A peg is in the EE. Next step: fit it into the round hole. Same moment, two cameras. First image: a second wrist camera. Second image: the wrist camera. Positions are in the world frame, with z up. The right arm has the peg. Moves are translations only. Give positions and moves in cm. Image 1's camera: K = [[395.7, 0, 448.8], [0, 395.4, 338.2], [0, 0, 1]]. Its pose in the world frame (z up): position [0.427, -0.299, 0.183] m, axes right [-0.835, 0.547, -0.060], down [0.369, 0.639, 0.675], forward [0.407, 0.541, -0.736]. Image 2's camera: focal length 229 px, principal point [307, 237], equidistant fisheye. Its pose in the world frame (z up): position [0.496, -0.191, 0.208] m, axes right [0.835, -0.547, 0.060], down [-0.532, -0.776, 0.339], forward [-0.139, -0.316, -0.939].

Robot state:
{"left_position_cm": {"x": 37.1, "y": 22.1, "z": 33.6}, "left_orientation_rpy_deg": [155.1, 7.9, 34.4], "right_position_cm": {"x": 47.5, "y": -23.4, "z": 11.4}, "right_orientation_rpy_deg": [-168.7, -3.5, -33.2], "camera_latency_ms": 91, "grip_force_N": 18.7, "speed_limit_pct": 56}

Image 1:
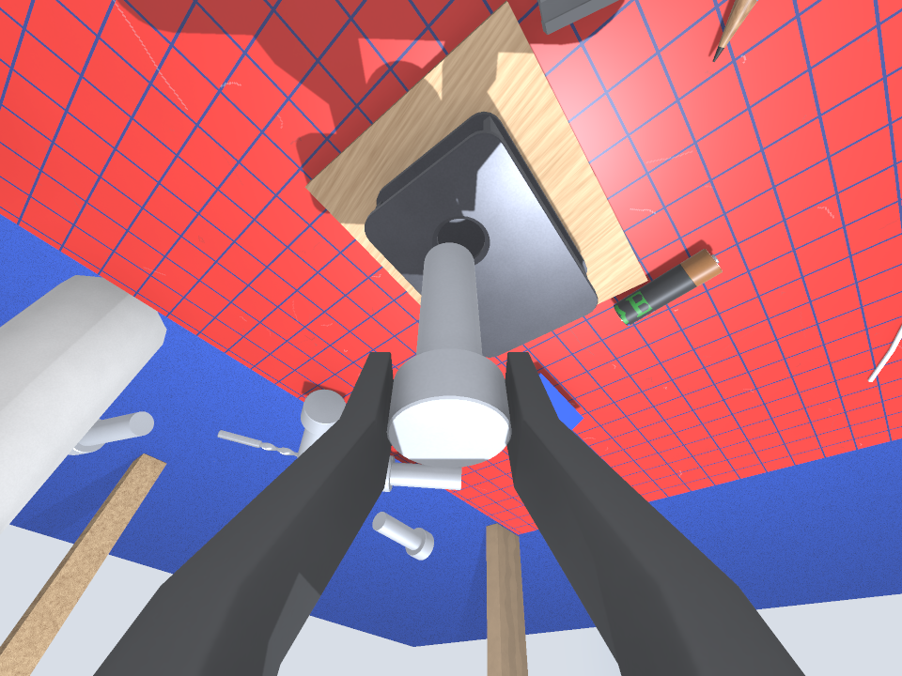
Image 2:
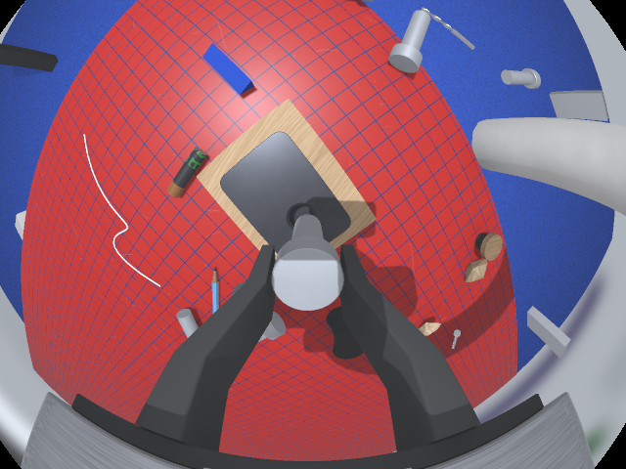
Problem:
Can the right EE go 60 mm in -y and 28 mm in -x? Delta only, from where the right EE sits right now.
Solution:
{"x": -2.8, "y": -6.0, "z": 0.0}
